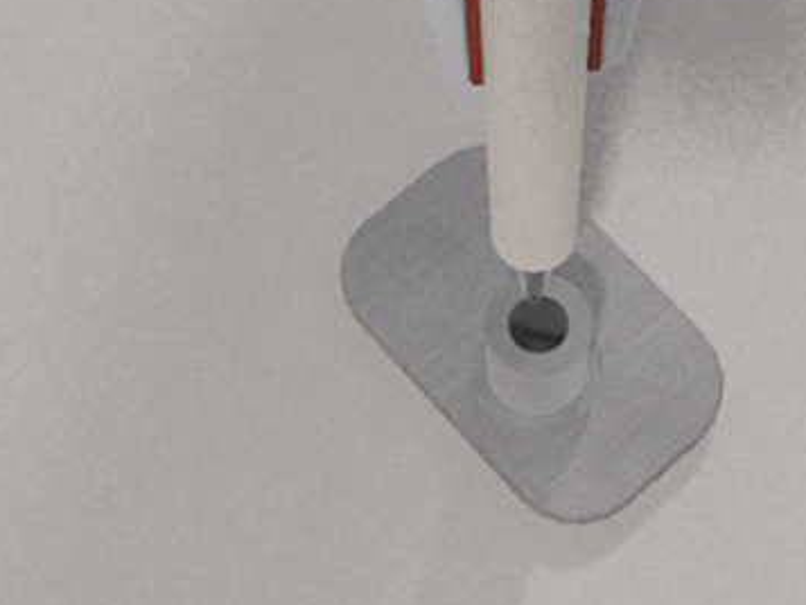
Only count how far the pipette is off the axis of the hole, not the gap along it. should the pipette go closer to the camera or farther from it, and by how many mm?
closer to the camera, 3.4 mm
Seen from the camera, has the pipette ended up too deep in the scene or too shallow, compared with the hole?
Too deep
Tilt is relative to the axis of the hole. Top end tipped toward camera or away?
away
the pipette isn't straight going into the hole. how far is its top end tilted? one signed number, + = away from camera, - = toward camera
+5°
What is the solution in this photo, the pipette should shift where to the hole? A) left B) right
B
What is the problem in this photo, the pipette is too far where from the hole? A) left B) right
A
